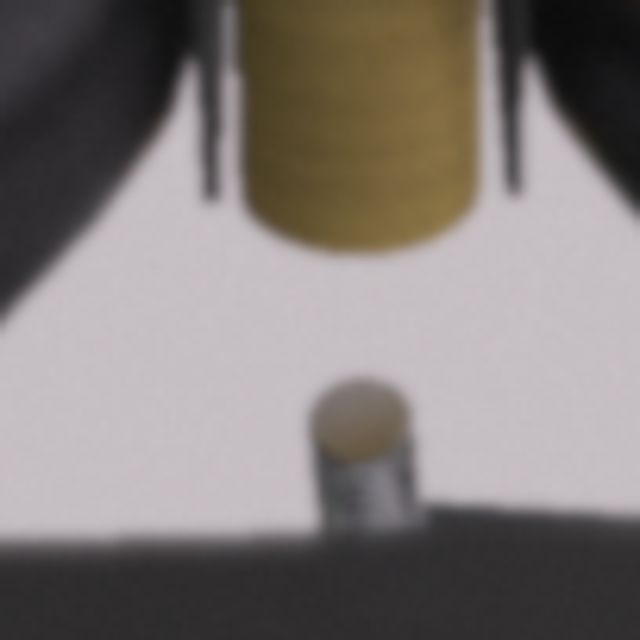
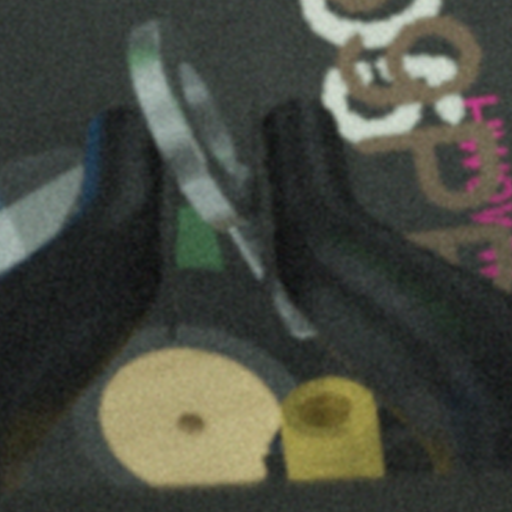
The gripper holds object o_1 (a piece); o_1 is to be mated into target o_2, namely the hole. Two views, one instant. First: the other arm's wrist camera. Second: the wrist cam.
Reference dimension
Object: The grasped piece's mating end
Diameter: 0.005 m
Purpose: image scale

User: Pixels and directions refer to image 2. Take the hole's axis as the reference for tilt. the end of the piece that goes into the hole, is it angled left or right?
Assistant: right
